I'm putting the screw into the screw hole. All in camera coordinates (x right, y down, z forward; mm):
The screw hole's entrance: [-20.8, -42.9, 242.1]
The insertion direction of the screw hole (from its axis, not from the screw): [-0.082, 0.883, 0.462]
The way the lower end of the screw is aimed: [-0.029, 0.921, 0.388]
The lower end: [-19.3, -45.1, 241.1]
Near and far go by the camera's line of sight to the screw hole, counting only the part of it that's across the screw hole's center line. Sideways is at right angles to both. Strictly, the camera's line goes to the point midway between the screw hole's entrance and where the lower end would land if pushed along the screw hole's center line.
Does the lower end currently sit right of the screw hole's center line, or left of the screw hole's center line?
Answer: Right

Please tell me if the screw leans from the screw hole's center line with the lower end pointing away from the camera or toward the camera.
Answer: Toward

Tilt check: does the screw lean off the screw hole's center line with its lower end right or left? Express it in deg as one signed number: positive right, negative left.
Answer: +3
